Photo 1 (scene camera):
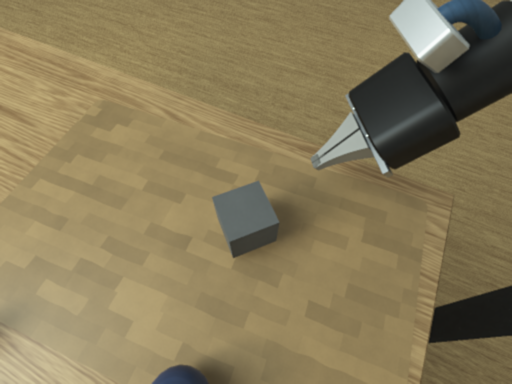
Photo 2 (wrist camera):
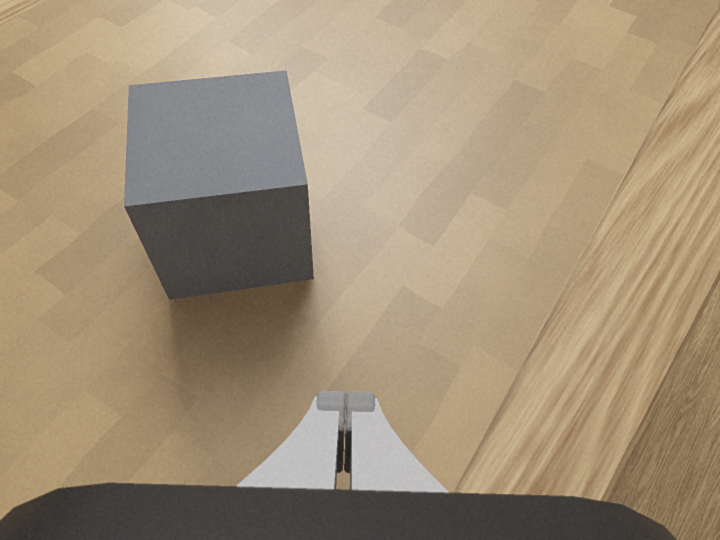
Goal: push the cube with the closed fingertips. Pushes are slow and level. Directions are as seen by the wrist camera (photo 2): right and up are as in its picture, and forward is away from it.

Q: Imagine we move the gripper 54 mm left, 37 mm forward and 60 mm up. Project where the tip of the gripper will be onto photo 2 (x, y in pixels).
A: [169, 178]

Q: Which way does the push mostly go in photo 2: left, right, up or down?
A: up

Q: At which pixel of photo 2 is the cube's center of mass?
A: [226, 187]

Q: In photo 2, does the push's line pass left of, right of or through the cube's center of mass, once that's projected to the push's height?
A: Left of it

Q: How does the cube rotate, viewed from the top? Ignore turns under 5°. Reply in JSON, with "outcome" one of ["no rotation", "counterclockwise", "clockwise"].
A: {"outcome": "clockwise"}

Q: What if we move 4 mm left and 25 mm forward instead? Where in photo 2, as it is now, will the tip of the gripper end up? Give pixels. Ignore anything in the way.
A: [333, 389]

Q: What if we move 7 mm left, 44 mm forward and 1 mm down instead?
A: [325, 380]
